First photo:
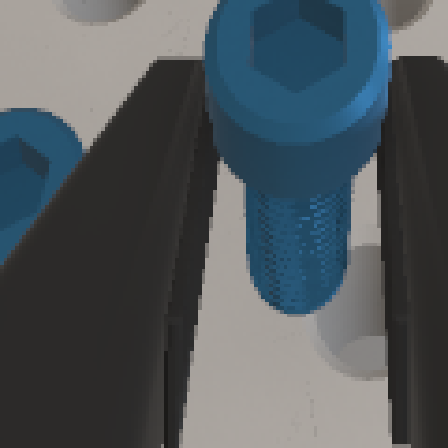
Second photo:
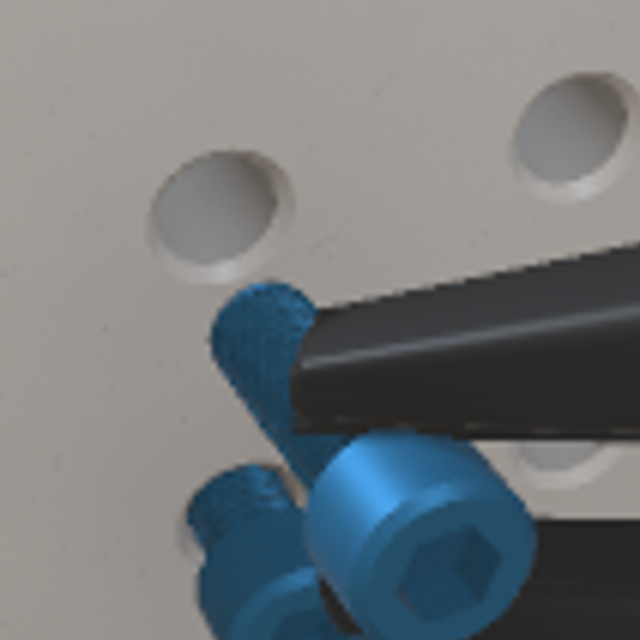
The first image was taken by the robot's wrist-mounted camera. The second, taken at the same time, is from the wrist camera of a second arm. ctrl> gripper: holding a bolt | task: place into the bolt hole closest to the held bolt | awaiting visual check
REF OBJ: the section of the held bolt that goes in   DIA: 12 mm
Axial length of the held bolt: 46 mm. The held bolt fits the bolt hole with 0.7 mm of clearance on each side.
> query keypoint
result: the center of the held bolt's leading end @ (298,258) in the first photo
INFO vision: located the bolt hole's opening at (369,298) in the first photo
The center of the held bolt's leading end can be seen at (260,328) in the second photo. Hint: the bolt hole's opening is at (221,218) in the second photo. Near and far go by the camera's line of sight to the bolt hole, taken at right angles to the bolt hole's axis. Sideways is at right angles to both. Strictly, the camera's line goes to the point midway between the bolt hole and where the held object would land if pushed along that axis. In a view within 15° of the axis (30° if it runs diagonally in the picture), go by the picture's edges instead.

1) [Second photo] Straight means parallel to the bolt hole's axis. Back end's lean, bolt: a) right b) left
a
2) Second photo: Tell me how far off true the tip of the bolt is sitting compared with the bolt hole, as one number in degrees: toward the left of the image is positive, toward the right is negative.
3.7°
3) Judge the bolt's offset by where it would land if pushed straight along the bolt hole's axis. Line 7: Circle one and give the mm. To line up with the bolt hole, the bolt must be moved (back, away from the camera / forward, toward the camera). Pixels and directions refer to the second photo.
Forward, toward the camera, 8 mm
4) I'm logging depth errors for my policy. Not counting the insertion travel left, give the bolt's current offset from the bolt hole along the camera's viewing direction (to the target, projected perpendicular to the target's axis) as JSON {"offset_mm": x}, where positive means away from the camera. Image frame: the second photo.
{"offset_mm": 8}
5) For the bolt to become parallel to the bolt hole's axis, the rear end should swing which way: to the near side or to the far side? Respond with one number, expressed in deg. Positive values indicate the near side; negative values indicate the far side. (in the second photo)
-1.6
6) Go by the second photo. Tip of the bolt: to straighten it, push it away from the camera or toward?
Toward
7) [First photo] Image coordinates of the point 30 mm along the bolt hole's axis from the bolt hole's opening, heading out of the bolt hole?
(363,156)
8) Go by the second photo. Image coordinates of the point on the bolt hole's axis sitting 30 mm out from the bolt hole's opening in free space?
(318,374)
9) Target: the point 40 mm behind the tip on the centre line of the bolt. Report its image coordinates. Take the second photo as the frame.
(421,538)
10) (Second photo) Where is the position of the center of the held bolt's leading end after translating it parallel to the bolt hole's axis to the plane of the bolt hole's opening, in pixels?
(231,280)
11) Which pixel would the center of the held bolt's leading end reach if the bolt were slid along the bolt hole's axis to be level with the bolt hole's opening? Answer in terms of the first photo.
(302,301)
